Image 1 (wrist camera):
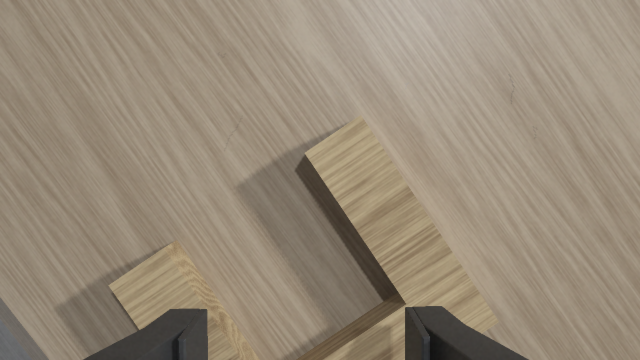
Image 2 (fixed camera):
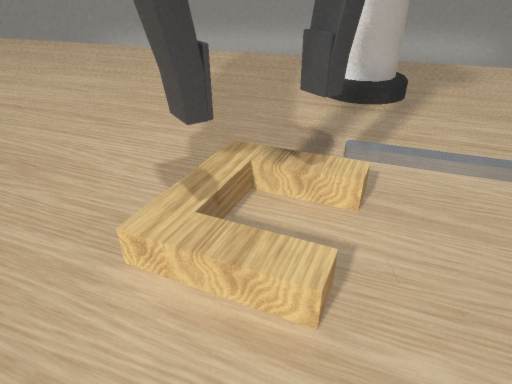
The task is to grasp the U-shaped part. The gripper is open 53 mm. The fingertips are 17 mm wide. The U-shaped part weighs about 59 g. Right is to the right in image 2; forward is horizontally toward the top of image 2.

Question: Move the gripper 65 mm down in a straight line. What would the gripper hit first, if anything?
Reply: The U-shaped part
